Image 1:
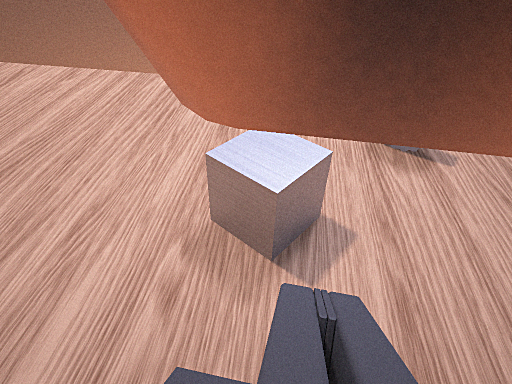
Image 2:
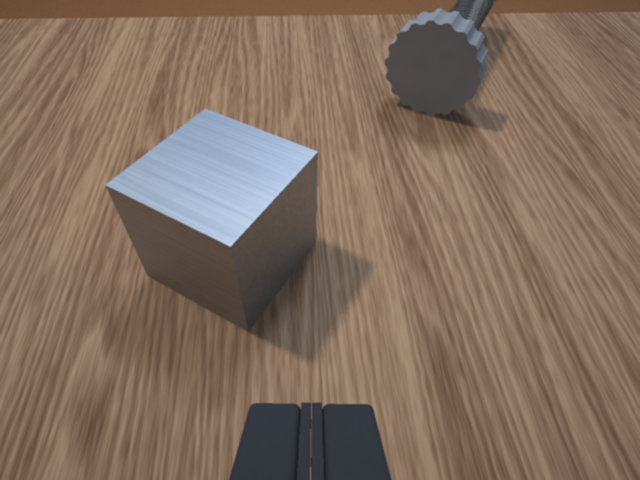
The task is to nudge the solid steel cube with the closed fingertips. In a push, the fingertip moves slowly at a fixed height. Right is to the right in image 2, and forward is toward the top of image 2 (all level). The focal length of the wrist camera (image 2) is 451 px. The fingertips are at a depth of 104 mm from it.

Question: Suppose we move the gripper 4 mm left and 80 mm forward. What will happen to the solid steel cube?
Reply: It slides, and turns counterclockwise by about 25° (seen from above).
